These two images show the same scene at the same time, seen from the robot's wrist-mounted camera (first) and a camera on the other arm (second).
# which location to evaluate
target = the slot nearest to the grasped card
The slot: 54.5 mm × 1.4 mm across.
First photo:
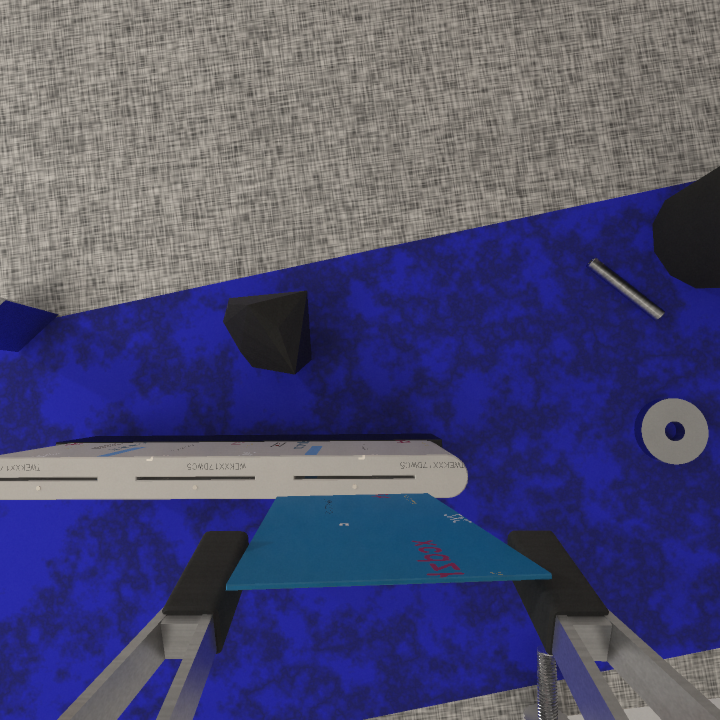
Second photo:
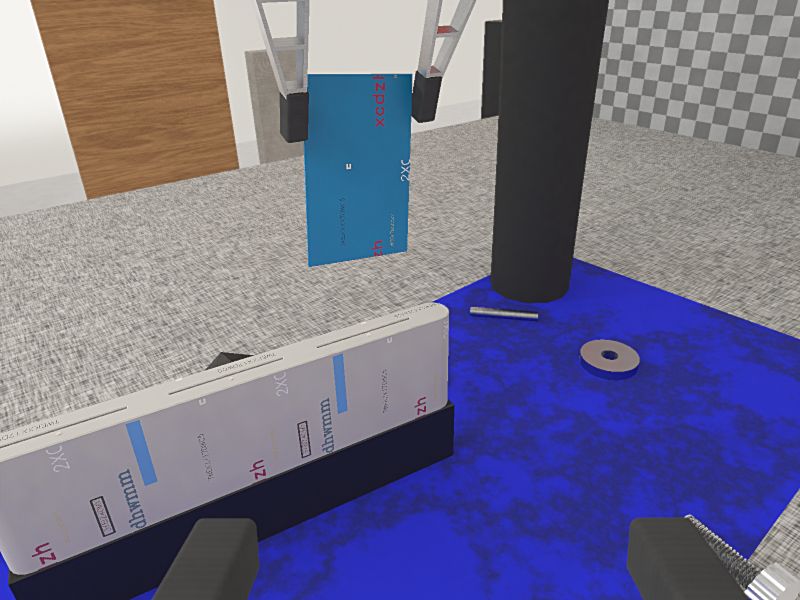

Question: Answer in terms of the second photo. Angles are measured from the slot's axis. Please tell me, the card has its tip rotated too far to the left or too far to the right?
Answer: Too far to the left.
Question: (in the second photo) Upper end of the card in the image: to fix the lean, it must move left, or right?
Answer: left
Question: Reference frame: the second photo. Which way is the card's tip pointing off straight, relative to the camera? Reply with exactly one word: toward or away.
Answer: toward
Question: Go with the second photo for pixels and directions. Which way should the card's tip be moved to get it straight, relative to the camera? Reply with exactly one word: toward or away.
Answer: away
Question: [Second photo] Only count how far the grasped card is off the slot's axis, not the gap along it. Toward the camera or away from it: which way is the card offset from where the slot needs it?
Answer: Away
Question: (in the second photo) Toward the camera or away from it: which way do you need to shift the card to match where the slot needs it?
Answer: Toward
